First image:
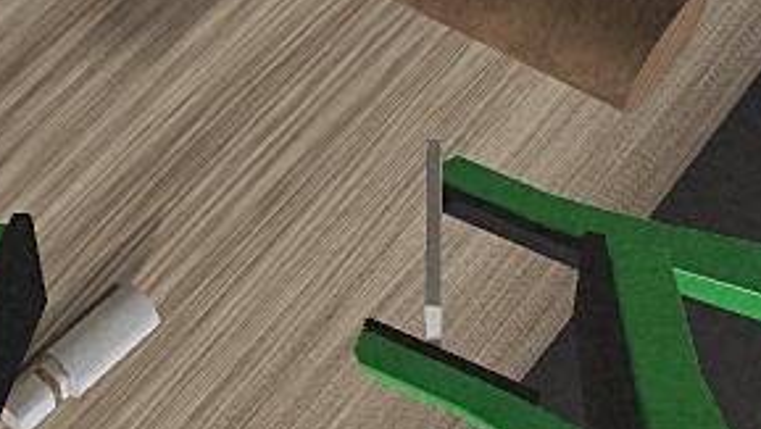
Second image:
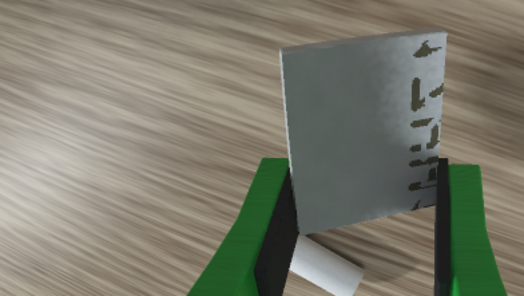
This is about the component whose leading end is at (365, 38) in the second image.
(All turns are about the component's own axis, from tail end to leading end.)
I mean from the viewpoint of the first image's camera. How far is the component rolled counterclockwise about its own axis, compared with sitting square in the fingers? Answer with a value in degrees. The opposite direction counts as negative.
24

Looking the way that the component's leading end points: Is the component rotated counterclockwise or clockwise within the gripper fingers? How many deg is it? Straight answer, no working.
Clockwise, 24°
